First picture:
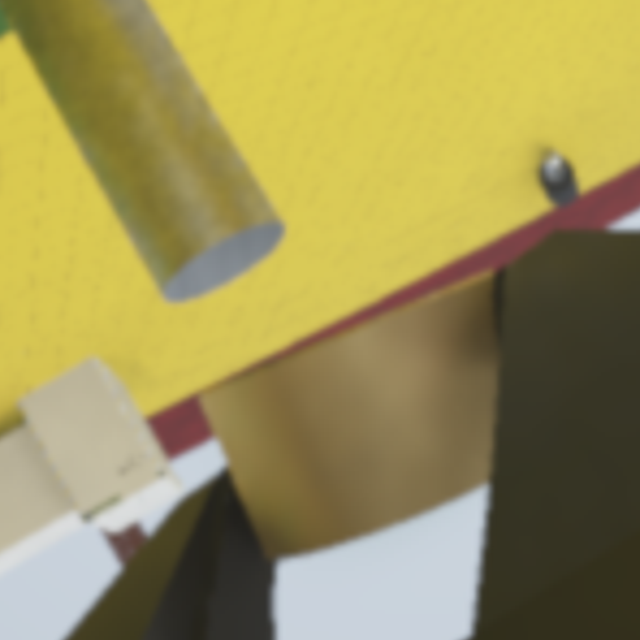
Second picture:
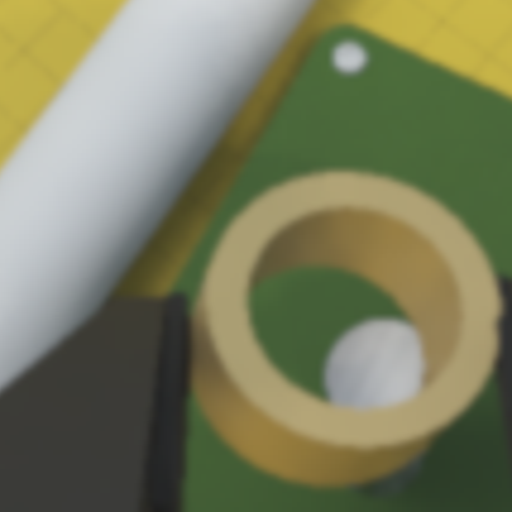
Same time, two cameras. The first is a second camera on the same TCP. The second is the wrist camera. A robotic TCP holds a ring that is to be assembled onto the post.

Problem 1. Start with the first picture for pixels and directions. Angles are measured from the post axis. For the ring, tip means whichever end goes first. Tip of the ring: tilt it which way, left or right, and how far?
9° to the left

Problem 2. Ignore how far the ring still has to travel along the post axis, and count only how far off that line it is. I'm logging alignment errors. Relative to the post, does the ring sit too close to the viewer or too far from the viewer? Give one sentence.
It sits too close to the viewer.

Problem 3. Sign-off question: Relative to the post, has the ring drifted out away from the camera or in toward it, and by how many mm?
In toward the camera, 1.8 mm

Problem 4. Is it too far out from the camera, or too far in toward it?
Too far in toward the camera, 1.8 mm.

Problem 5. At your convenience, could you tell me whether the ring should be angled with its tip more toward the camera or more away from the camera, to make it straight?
Away

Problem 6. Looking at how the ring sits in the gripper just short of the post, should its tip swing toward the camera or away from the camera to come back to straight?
Its tip should swing 11° away from the camera.

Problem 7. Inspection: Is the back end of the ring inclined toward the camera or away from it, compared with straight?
The back end is inclined 11° away from the camera.

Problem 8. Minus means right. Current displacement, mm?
-5.1 mm

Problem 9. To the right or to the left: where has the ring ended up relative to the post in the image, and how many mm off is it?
To the right, 5.1 mm
